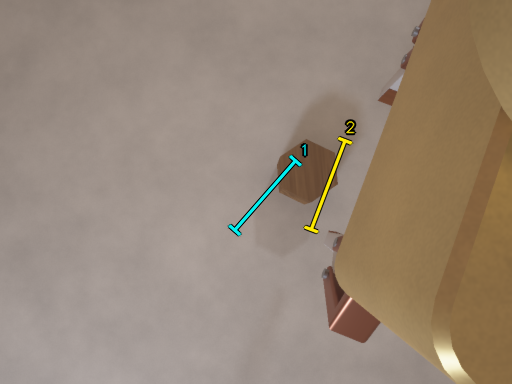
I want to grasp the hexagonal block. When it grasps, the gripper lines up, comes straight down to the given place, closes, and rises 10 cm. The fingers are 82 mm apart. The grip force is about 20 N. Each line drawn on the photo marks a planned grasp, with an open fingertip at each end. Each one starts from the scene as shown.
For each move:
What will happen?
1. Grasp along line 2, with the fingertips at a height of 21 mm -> It slips out as the fingers close.
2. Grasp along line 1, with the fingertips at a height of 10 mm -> A finger hits the hexagonal block on the way in.
